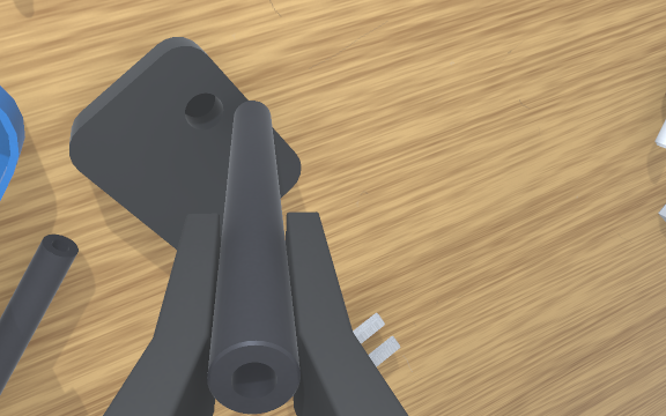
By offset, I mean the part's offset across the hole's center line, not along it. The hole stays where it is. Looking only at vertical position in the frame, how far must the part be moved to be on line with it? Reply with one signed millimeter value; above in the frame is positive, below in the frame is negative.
+3.7 mm

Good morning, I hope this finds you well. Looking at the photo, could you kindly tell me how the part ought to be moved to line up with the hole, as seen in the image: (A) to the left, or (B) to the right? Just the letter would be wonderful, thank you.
A

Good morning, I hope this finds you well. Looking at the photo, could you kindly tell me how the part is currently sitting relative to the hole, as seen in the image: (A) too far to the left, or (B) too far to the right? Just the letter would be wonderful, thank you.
B

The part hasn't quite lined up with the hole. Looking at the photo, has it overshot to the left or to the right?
It has overshot to the right.

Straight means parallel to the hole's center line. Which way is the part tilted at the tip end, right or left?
Right
